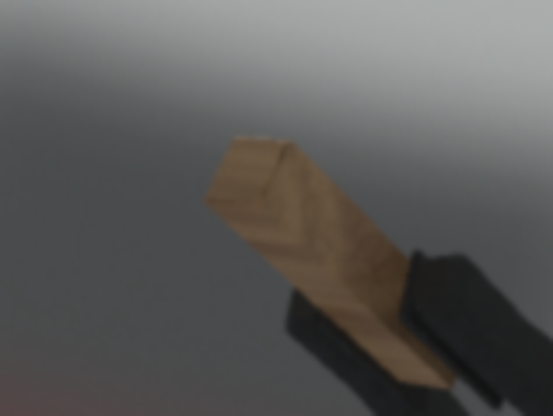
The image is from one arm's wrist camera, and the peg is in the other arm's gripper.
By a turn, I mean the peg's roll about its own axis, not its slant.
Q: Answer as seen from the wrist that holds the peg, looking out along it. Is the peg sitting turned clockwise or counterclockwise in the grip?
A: counterclockwise
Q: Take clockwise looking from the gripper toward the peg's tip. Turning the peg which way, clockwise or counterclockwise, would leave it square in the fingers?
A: clockwise
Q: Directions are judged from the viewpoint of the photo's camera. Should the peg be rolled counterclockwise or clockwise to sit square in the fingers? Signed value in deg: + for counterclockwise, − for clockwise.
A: 13.5
